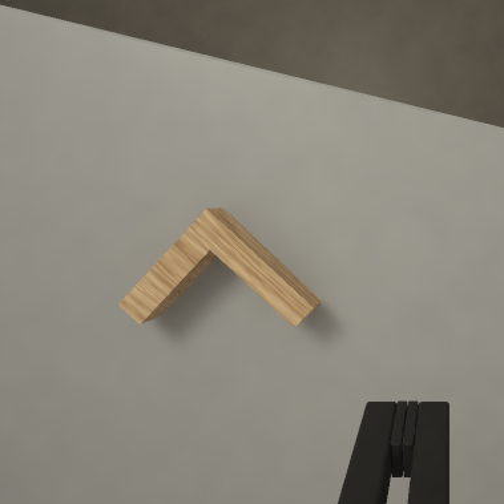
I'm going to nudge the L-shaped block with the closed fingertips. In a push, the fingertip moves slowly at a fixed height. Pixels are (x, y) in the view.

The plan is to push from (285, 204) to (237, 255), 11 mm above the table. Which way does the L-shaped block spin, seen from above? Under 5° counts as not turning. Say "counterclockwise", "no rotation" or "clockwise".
no rotation
